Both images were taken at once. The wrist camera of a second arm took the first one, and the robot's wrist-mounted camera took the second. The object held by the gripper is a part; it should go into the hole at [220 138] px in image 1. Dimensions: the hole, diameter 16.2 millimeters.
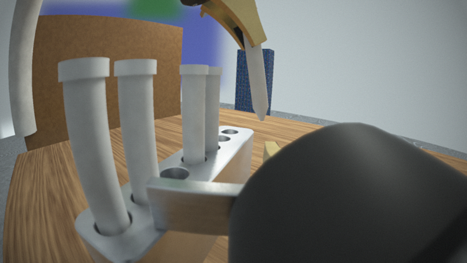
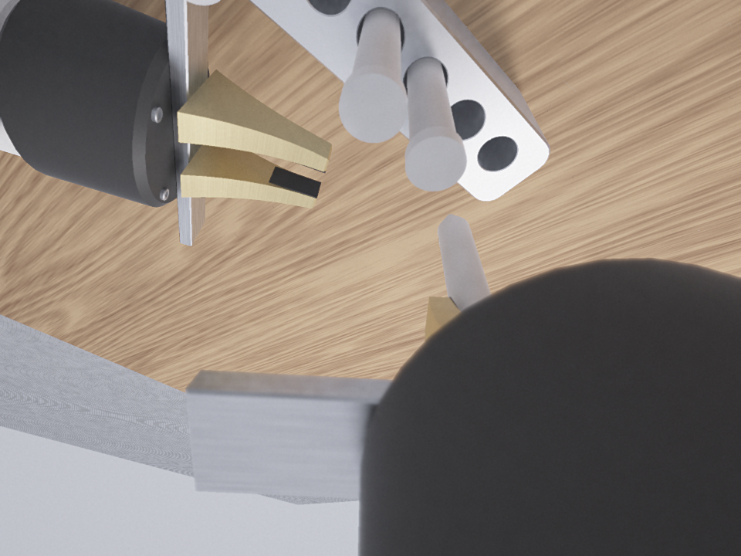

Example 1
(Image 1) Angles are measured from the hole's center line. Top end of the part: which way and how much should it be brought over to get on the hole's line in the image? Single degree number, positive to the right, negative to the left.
10°
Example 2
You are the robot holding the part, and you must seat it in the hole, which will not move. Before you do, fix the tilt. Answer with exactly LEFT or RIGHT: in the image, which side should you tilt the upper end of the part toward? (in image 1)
RIGHT
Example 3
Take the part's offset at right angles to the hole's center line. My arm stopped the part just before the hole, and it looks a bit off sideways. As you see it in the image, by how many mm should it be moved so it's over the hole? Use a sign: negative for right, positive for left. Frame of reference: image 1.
+34 mm
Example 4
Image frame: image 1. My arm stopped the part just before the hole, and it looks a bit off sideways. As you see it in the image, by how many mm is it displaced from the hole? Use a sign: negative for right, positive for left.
-34 mm
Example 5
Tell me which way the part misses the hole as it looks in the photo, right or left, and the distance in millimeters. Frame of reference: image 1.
Right, 34 millimeters
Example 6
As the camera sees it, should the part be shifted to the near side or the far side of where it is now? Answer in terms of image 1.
the near side
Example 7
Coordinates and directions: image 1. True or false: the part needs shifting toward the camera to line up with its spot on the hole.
True
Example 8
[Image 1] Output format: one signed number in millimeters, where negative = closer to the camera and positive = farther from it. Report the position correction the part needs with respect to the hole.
-15
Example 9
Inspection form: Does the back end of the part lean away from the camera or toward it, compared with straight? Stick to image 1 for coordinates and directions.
The back end leans 6° toward the camera.
